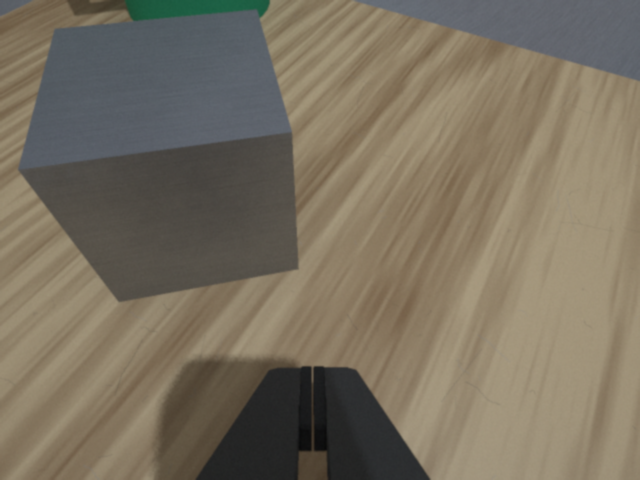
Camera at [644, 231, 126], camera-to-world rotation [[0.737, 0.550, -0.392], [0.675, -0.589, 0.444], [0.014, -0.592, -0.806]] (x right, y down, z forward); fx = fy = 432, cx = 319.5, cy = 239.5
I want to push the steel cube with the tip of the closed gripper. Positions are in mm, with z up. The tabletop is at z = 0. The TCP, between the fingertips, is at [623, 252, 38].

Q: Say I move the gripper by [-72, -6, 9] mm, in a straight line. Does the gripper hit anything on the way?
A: Yes

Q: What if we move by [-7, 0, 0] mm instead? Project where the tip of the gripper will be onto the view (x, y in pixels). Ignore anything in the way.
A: [289, 355]

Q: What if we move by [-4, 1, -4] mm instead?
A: [303, 365]
